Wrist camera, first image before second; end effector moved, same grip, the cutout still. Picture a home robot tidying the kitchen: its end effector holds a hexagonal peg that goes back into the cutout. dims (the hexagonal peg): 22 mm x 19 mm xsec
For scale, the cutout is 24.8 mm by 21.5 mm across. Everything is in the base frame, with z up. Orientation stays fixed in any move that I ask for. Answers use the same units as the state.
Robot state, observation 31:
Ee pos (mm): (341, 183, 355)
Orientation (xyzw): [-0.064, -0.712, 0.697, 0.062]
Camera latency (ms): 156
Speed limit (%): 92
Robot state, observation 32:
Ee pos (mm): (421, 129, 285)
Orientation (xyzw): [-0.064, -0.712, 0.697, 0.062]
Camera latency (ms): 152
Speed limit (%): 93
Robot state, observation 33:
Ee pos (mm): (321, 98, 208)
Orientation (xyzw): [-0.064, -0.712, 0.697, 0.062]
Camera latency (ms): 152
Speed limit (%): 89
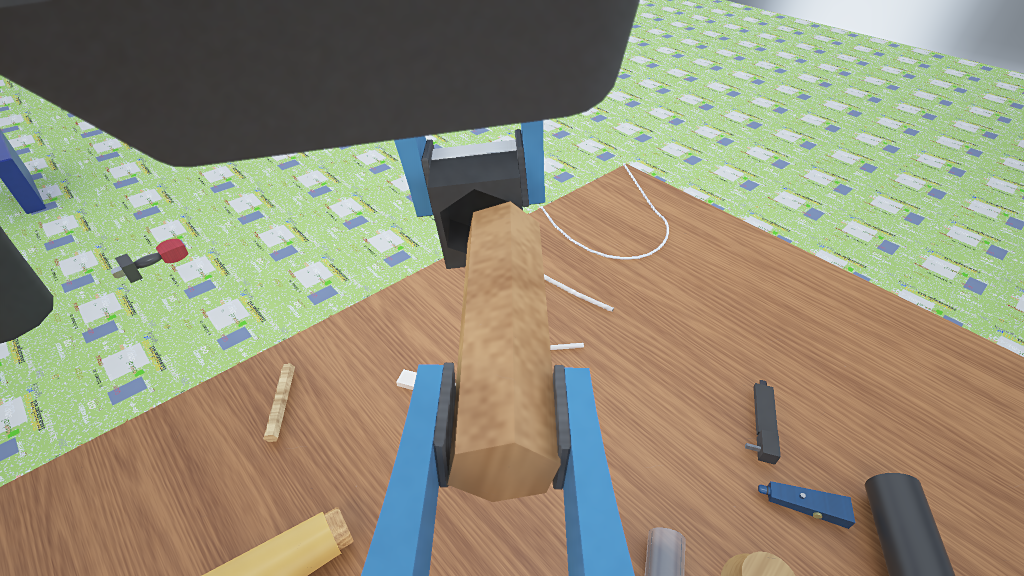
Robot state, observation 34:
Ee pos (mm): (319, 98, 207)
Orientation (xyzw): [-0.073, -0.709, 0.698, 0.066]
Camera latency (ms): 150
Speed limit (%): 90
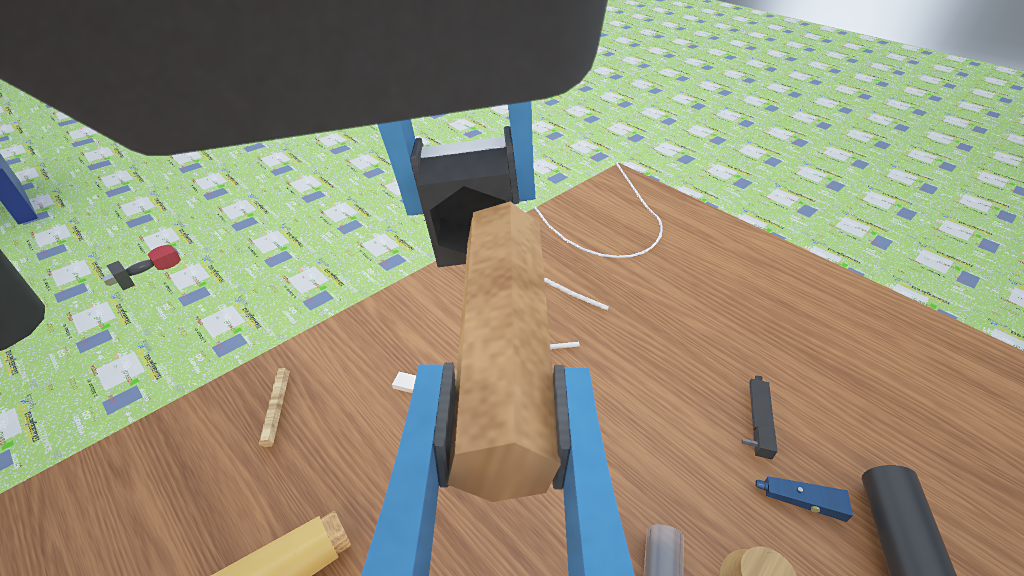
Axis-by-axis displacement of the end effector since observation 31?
(-22, -85, -148)
